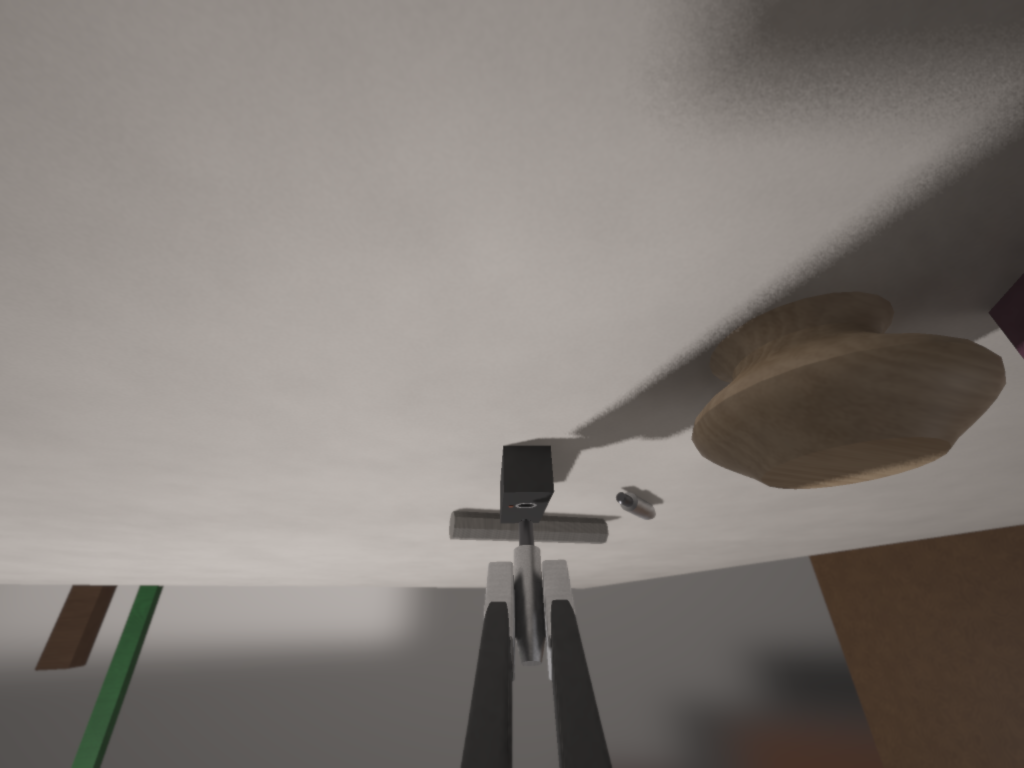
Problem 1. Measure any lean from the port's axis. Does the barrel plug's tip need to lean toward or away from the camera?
It needs to lean toward the camera.
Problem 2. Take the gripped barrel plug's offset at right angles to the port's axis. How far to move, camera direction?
3.4 mm away from the camera.
